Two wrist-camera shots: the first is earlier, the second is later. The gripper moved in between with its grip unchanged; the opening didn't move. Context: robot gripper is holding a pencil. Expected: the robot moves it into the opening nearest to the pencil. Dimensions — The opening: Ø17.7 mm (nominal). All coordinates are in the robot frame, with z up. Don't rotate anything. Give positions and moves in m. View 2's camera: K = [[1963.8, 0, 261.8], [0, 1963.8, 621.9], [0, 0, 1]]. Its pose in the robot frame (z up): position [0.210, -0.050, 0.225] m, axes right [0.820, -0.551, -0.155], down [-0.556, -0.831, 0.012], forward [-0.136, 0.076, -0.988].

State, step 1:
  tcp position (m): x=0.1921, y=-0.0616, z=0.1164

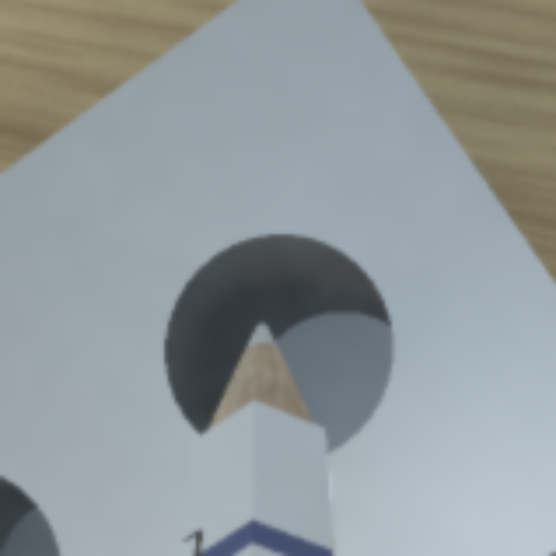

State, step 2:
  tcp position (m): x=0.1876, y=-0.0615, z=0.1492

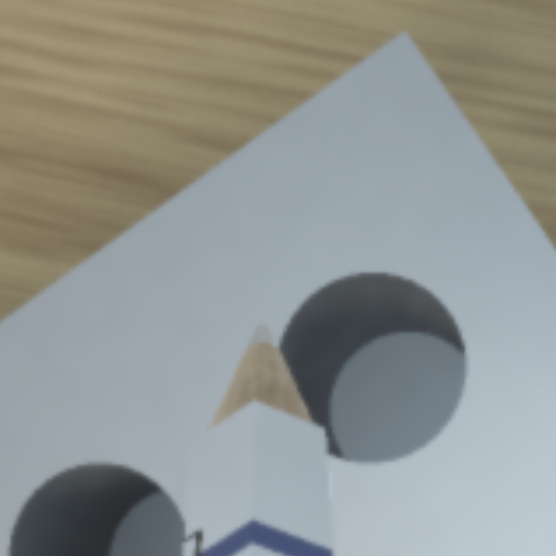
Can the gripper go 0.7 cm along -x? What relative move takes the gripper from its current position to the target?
x=-0.0070, y=0.0000, z=0.0000
